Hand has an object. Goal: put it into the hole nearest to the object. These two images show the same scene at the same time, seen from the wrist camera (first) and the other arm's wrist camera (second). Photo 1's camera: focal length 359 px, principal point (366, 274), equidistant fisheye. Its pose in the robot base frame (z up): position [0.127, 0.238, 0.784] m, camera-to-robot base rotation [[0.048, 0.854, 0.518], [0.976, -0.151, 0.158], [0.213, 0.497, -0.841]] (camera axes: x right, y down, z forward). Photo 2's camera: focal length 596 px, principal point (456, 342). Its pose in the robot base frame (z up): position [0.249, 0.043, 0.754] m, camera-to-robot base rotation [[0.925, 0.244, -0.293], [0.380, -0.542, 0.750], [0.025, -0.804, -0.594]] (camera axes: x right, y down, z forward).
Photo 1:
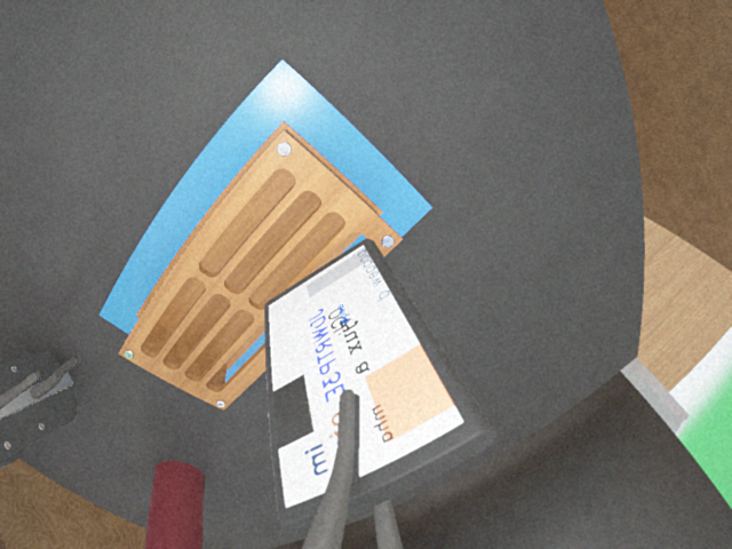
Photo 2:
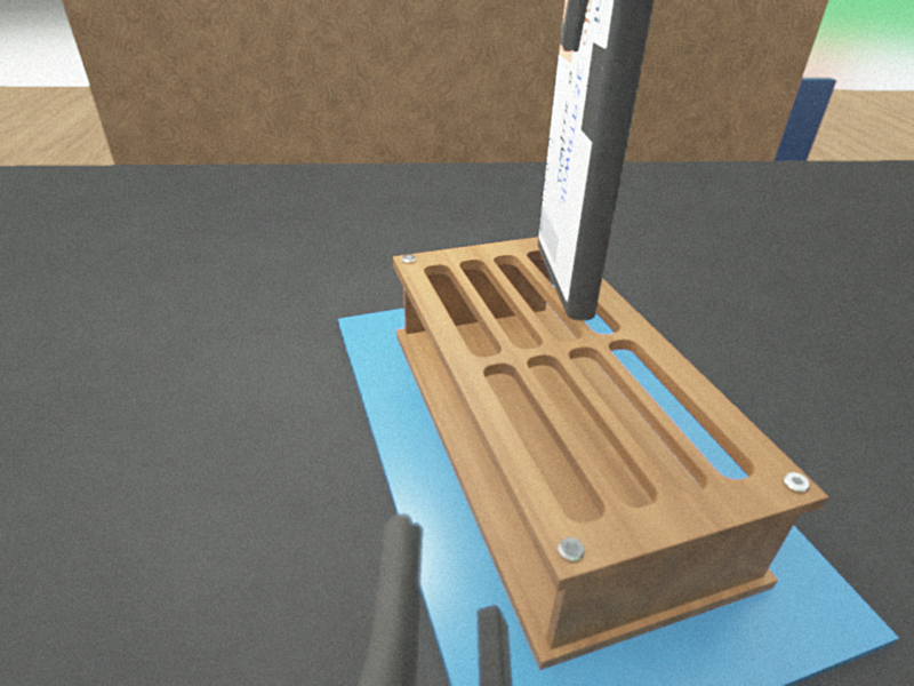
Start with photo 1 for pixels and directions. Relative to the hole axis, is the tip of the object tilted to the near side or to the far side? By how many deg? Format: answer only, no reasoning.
Far side, 0.5 degrees
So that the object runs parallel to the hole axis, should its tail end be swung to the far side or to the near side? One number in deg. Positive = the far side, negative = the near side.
0.5
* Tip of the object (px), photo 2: (563, 277)
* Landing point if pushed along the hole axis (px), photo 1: (318, 275)
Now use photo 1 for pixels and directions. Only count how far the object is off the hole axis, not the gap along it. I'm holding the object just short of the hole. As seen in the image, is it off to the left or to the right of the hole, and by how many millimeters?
To the right, 1.0 mm
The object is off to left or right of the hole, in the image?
Right
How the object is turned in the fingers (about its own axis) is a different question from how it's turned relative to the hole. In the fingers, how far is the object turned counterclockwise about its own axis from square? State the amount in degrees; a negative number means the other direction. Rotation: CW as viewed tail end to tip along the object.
0.0
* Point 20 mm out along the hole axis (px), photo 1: (322, 304)
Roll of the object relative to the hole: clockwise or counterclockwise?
Clockwise
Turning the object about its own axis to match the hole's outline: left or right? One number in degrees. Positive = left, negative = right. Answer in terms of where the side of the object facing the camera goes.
14.6
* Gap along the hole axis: 3.1 mm
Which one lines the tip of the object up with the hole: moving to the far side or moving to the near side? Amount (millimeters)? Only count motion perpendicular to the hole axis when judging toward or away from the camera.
Far side, 2.9 mm
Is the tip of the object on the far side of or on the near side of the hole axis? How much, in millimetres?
Near side, 2.9 mm
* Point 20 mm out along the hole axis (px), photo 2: (576, 240)
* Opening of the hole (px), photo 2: (569, 287)
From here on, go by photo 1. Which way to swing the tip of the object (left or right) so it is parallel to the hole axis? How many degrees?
Right, 1.8 degrees
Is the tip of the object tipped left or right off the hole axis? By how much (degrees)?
Left, 1.8 degrees
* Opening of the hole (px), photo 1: (317, 280)
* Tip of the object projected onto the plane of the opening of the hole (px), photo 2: (562, 284)
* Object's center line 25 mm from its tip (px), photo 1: (327, 308)
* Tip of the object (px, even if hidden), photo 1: (319, 278)
